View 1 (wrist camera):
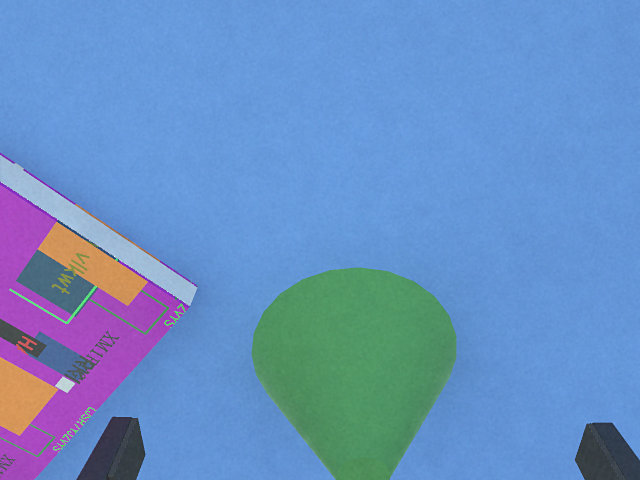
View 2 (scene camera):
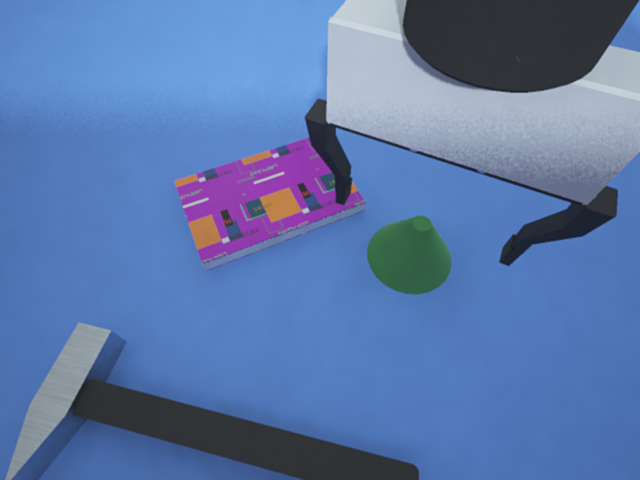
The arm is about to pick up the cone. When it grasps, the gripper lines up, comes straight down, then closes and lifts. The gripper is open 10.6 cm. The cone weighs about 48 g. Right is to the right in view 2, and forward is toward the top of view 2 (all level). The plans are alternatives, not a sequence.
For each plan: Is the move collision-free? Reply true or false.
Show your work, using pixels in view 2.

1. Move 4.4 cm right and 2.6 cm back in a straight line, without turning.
Path of the gripper's tip: (420, 225) to (495, 259)
Height above the table: 3.5 cm to 3.5 cm
After 4.4 cm, a finger hits the cone at (405, 224).
Answer: false

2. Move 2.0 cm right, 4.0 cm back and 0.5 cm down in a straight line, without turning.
Path of the gripper's tip: (420, 225) to (459, 283)
Height above the table: 3.5 cm to 2.9 cm
Nothing is in the way.
Answer: true

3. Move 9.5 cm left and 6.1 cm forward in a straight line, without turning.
Path of the gripper's tip: (420, 225) to (283, 158)
Height above the table: 3.5 cm to 3.5 cm
After 4.3 cm, a finger hits the cone at (435, 231).
Answer: false
